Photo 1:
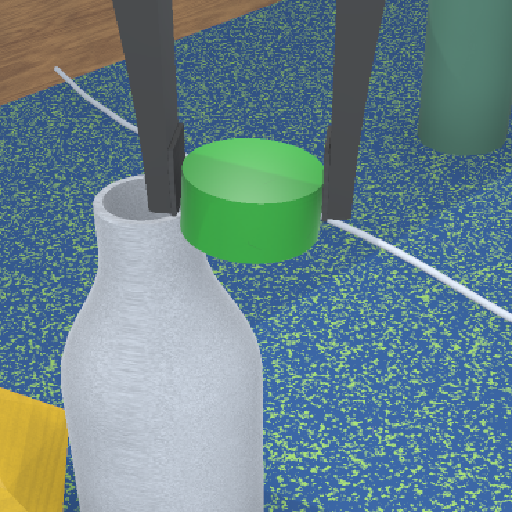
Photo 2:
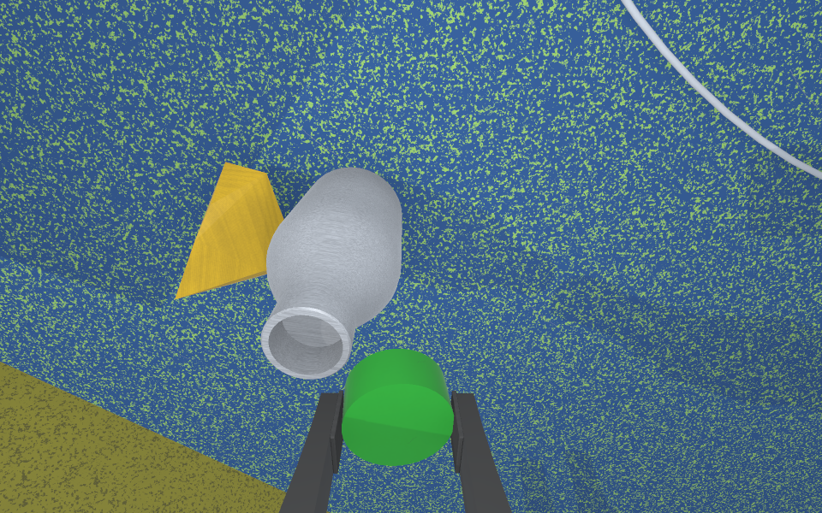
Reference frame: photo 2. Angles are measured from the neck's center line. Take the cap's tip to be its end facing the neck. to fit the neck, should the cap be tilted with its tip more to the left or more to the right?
right
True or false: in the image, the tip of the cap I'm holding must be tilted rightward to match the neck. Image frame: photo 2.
True
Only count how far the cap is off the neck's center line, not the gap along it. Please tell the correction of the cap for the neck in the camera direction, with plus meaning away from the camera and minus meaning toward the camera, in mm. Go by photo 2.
-9.9 mm
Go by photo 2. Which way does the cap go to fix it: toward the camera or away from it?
Toward the camera, 9.9 mm.
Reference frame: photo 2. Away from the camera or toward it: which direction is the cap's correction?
Toward the camera.
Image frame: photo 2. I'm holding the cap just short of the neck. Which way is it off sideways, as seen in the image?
Right.
